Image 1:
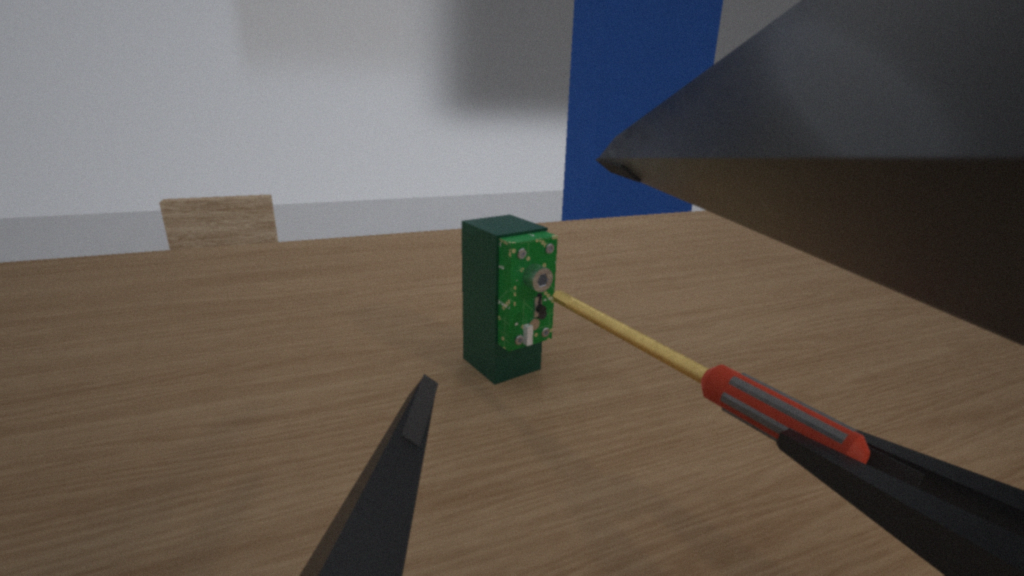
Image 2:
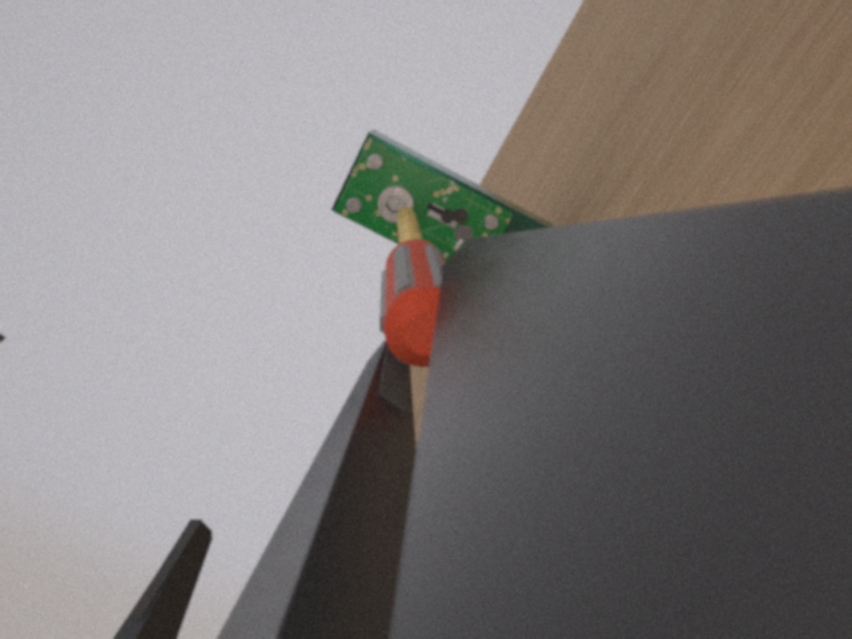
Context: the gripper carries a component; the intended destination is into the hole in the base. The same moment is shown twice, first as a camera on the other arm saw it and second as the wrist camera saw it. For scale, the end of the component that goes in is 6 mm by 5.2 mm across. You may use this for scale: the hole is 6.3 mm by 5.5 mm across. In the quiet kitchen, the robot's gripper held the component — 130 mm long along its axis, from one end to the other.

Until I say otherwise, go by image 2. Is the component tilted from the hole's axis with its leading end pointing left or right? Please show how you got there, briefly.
Leading end at (406, 214)
50 mm back along its center line: (410, 241)
If it were straight, that would be at (402, 241)
The difference has a component of 8.4 px right
At about 3.89 px/mm, that's 8.4 / 3.89 = 2.2 mm
Its back end leans asin(2.2 / 50) = 3° that way, so its leading end points left
Answer: left
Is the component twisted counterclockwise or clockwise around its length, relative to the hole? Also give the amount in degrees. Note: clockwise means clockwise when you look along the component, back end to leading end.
clockwise, 10°
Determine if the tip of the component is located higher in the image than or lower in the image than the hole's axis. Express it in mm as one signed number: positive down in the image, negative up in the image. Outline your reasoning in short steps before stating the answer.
Leading end at (406, 214), hole at (395, 204)
Gap along the axis ≈ 10.5 mm
Pushed straight in, it lands at (406, 210)
Its miss has a component of 5.3 px down in the image
Scale that way ≈ 2.98 px/mm
Offset = 5.3 / 2.98 = 1.8 mm
Answer: +1.8
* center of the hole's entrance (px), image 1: (543, 280)
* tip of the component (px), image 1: (556, 295)
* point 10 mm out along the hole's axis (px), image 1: (556, 286)
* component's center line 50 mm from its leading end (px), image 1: (639, 340)
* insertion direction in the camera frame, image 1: [-0.56, -0.31, 0.77]
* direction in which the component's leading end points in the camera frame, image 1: [-0.58, -0.34, 0.74]
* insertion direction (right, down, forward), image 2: [-0.01, -0.28, 0.96]
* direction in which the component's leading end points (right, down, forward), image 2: [-0.05, -0.28, 0.96]
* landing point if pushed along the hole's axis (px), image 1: (542, 288)
